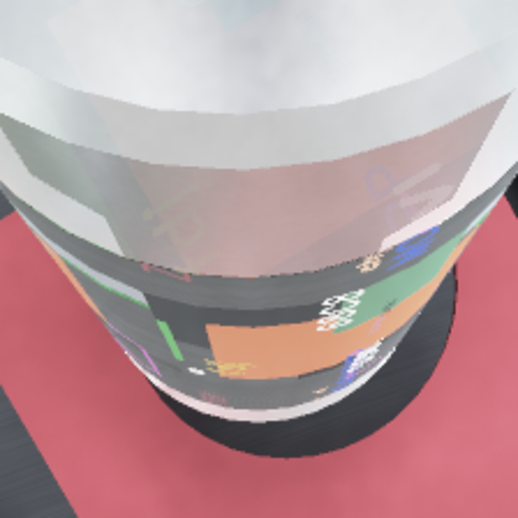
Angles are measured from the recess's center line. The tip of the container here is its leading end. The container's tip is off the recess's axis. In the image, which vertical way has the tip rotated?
Down
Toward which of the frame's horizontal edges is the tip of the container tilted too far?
Toward the bottom edge
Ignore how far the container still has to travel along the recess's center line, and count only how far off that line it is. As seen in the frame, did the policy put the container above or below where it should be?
Above
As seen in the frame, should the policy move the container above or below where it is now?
Below
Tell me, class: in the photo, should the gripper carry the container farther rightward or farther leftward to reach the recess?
It should carry it farther rightward.
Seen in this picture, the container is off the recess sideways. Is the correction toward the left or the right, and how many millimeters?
Toward the right, 5.4 mm
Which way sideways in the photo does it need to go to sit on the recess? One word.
right
